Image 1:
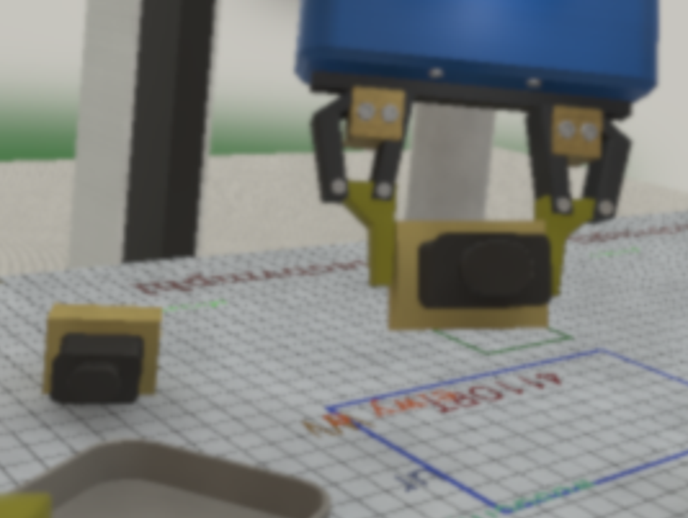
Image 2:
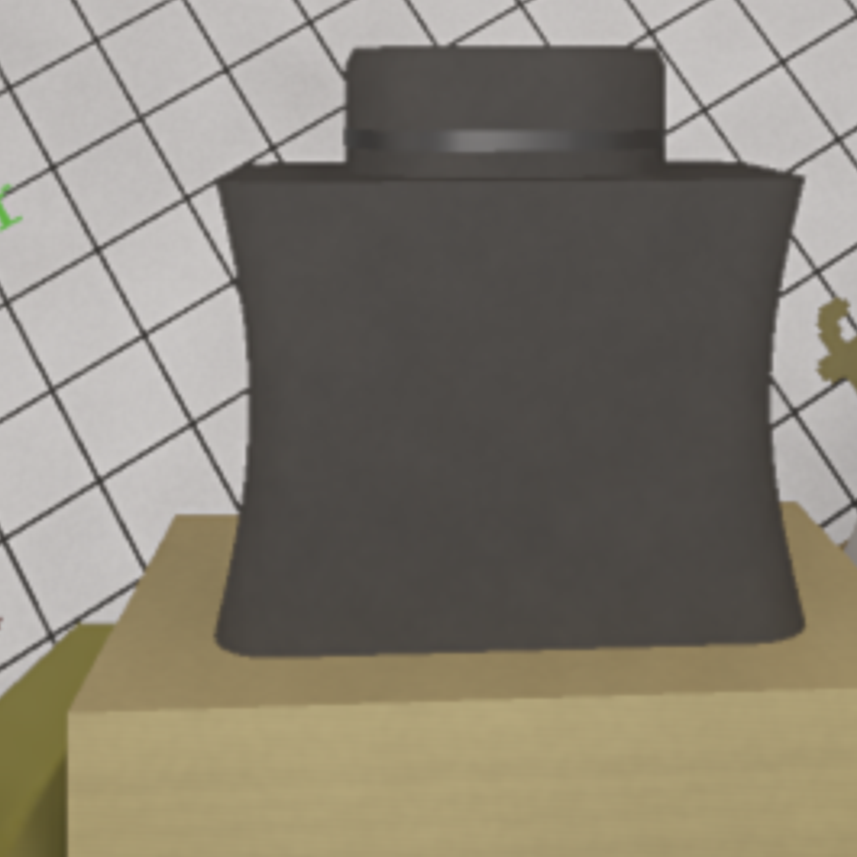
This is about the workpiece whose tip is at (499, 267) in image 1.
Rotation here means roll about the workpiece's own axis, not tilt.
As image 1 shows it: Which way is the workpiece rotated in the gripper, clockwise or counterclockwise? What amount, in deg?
counterclockwise, 4°
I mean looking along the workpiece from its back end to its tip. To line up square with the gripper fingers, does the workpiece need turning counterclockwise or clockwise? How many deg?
counterclockwise, 4°
